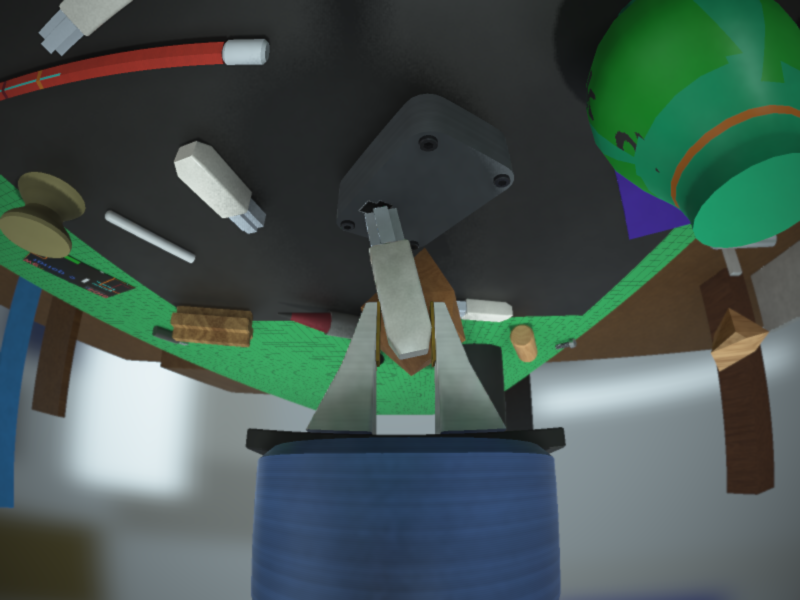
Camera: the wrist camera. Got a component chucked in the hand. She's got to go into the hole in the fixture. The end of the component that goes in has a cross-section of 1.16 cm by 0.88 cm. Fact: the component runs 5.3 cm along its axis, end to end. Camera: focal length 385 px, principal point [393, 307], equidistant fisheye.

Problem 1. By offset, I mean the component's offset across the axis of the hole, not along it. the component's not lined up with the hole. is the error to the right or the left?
to the right

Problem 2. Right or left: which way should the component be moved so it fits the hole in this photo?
left

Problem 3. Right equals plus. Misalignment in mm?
0.9 mm

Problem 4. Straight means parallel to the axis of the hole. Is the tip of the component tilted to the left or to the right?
The tip is tilted to the left.

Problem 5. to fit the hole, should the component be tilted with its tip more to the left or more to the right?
right

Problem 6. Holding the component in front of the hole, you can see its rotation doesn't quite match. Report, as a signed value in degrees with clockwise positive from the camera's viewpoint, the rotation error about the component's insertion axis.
-33 degrees
